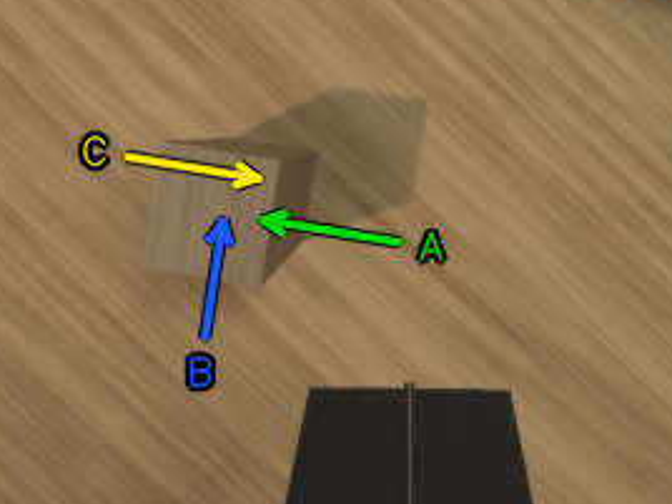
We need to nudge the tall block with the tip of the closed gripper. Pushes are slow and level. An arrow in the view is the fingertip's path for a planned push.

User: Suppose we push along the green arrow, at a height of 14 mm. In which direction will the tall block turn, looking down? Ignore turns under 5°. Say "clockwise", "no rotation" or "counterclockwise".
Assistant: clockwise
